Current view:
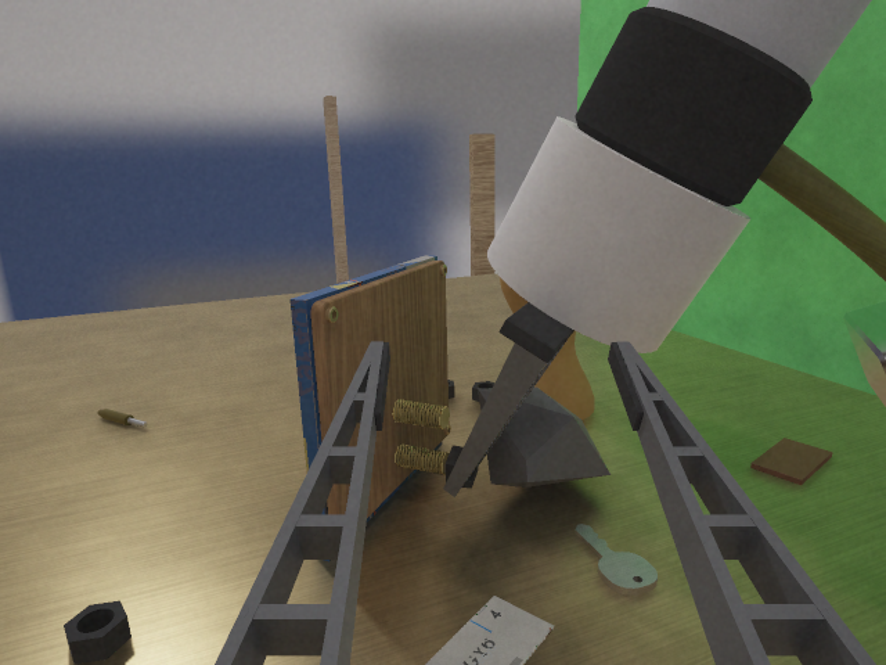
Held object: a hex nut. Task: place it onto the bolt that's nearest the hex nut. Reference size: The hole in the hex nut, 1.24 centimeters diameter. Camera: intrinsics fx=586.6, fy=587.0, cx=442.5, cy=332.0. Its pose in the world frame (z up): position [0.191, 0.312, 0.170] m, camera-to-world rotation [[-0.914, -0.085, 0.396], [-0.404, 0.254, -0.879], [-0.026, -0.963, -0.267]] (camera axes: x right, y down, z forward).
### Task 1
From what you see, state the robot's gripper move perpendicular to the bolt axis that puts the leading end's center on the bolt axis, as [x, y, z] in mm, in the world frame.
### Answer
[0.0, -0.1, 0.0]
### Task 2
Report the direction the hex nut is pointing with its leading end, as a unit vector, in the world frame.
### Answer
[1.00, 0.00, 0.00]
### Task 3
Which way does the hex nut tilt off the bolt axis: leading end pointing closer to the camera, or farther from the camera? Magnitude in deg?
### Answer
0.0°
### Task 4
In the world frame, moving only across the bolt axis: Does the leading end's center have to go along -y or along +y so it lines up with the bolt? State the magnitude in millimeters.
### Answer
0.1 mm -y
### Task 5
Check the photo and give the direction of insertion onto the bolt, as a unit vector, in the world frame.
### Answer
[1.00, 0.00, 0.00]
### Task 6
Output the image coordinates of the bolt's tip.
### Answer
[446, 463]
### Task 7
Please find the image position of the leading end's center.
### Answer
[452, 465]
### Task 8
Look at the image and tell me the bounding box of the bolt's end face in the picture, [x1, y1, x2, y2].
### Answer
[442, 452, 451, 475]
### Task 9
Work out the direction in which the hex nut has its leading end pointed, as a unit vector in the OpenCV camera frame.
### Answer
[-0.91, -0.09, 0.40]
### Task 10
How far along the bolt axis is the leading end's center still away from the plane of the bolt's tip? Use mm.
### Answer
3.5 mm
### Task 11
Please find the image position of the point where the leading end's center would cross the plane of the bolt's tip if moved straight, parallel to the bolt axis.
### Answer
[446, 463]
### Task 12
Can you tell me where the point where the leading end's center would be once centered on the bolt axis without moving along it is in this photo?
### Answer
[452, 464]
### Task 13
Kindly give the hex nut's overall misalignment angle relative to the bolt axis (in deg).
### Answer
0.0
